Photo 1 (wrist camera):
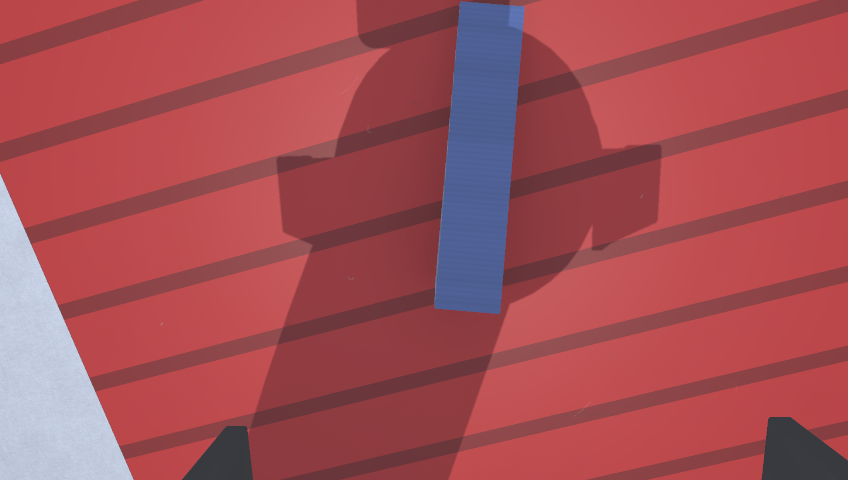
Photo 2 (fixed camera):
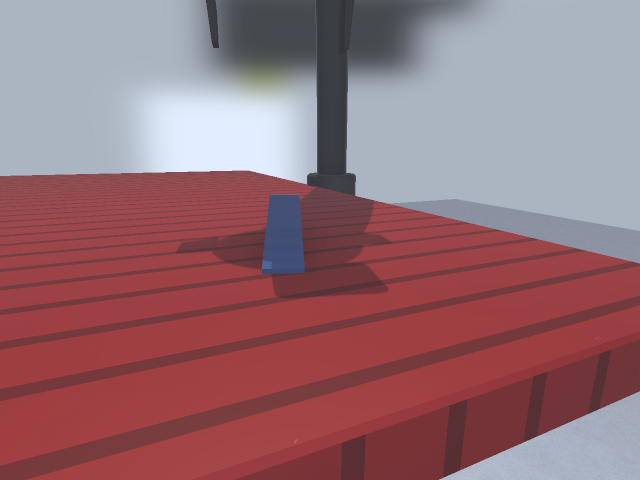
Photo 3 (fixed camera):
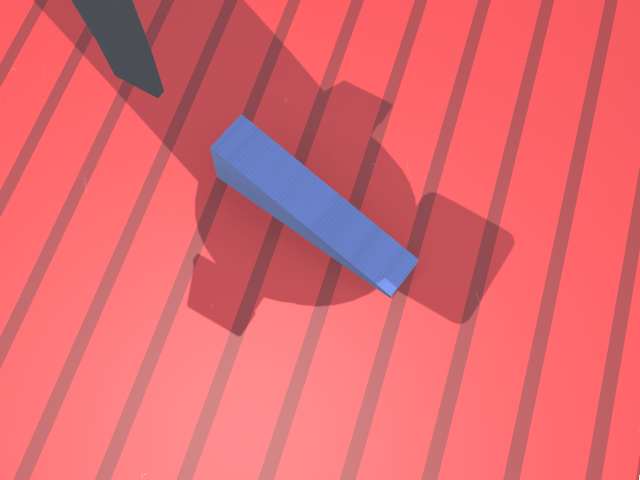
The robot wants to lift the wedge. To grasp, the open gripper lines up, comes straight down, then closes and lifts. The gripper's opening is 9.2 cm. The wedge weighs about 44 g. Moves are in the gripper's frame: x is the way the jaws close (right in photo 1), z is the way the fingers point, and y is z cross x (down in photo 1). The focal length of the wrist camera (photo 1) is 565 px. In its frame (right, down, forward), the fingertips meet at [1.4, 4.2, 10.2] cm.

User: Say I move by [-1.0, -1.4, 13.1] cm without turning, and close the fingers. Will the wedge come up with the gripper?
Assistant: Yes
